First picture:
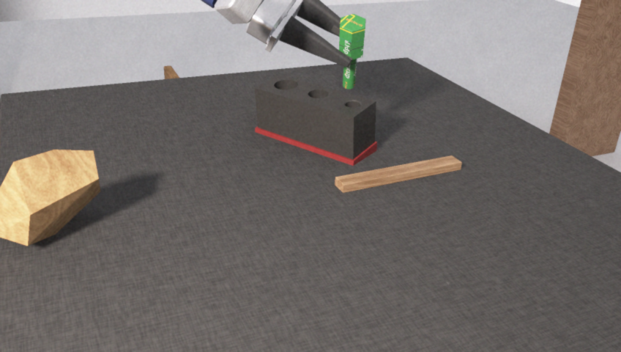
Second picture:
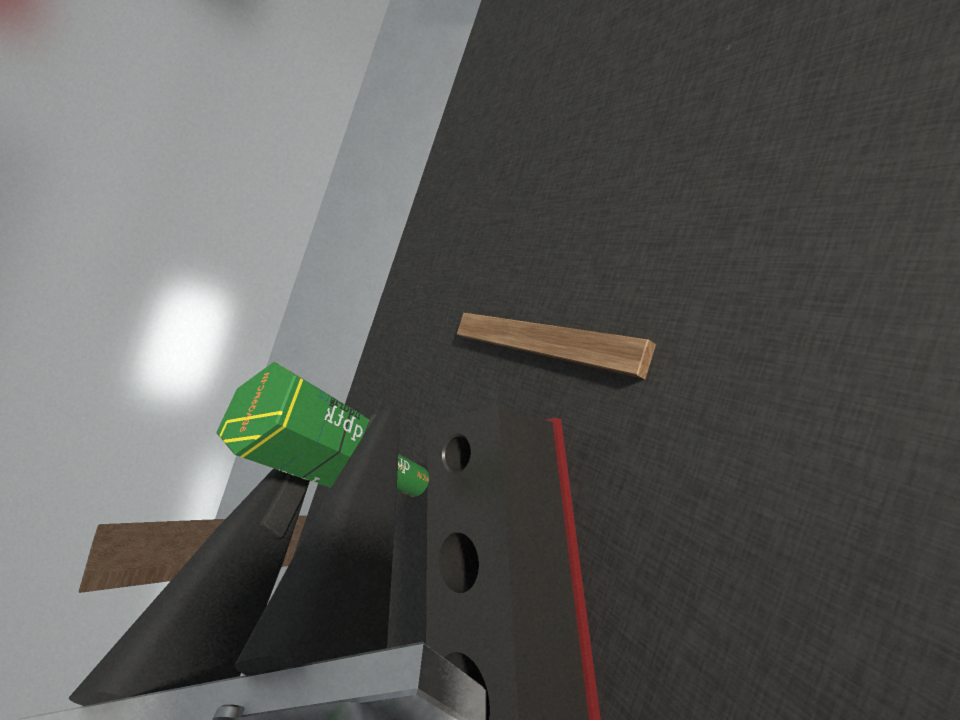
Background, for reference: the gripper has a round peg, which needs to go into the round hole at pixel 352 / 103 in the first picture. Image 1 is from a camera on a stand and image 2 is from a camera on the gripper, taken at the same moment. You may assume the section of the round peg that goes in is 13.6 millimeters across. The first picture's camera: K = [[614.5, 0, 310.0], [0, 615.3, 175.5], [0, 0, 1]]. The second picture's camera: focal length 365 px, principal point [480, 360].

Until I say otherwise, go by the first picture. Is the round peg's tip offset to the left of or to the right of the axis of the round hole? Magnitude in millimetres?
Left, 4 mm
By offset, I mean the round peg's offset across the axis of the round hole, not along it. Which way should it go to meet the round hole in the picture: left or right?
Right
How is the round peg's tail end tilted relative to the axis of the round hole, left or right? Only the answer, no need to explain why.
Right
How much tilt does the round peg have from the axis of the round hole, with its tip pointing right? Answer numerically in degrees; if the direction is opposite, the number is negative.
-2
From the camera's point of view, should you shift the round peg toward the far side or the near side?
The near side
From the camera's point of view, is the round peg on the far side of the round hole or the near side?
The far side
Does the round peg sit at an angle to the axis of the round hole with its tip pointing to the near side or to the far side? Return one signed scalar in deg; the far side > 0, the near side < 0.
18
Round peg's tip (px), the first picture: [348, 85]
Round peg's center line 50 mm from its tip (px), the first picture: [351, 49]
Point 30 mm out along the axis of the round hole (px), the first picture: [353, 78]
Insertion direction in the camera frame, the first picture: [0.02, 0.84, 0.54]
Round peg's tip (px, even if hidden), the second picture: [417, 481]
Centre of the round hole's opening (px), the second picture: [455, 453]
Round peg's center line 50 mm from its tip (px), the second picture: [339, 444]
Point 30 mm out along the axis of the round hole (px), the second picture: [407, 447]
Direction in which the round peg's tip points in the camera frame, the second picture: [0.41, 0.51, 0.75]
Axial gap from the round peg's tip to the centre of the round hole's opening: 14 mm
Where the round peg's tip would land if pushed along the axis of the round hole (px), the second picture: [439, 482]
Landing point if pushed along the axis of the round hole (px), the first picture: [348, 97]
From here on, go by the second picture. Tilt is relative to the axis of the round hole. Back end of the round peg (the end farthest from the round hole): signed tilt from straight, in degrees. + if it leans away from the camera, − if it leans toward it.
-12°
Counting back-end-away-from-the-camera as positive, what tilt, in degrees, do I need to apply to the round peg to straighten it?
12 degrees
